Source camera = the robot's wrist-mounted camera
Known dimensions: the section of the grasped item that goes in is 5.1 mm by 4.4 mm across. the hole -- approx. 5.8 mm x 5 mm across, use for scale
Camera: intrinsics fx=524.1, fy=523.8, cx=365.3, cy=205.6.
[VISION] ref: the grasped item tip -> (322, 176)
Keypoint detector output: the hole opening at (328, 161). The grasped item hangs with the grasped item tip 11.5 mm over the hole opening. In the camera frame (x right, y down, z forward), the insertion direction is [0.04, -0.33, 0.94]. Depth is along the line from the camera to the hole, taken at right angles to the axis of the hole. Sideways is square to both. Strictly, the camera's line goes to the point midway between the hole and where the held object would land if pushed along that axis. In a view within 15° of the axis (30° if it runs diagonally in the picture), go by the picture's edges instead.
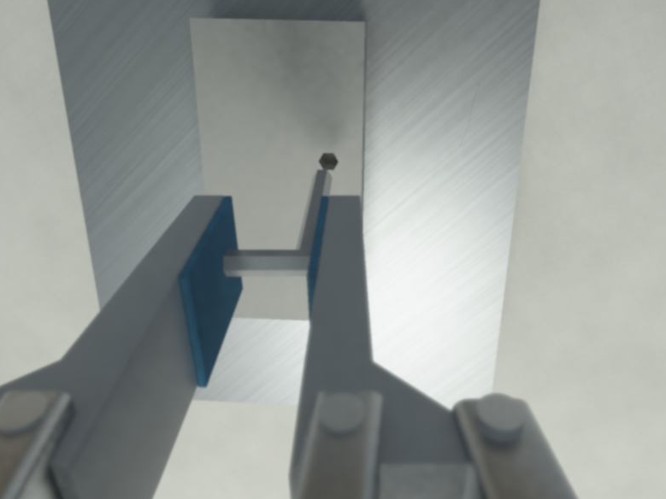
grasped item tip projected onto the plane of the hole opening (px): (327, 165)
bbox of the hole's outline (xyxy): [318, 152, 338, 170]

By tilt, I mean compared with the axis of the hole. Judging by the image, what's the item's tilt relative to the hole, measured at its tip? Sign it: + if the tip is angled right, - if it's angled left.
-5°
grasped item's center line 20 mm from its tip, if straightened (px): (312, 201)
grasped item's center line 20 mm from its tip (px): (316, 210)

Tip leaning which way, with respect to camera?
Toward the camera.

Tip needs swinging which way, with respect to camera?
Away from the camera.

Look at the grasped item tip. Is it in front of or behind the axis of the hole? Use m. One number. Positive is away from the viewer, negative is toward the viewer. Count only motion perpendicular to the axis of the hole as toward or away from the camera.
+0.0011

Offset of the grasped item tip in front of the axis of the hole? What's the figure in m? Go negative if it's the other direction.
-0.0011
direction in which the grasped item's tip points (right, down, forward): [0.00, -0.43, 0.90]
